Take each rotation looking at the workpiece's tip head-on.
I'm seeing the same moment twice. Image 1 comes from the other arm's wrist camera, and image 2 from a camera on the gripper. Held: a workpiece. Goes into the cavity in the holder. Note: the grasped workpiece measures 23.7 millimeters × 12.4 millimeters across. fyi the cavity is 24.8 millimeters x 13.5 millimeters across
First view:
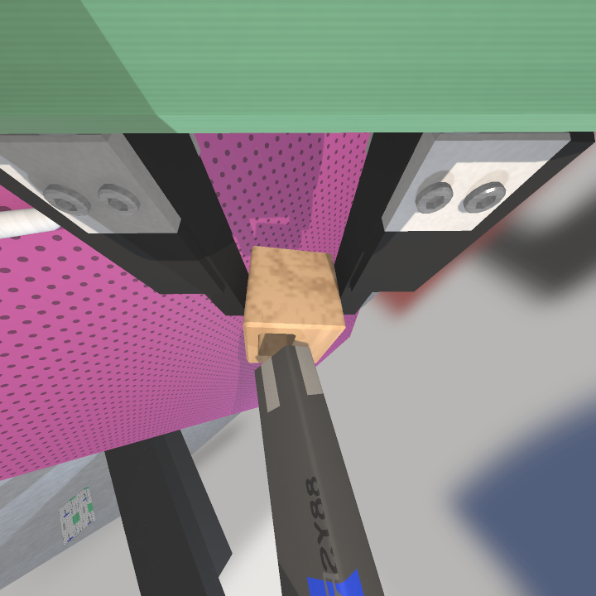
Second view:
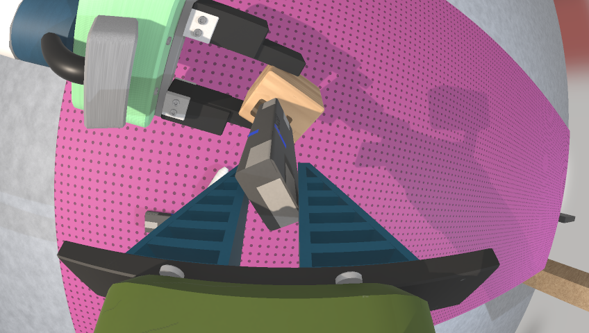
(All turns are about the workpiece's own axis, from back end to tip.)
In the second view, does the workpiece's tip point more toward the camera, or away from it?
away

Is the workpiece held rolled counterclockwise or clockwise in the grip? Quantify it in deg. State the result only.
24° clockwise

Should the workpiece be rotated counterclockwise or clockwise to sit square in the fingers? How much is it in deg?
24° counterclockwise
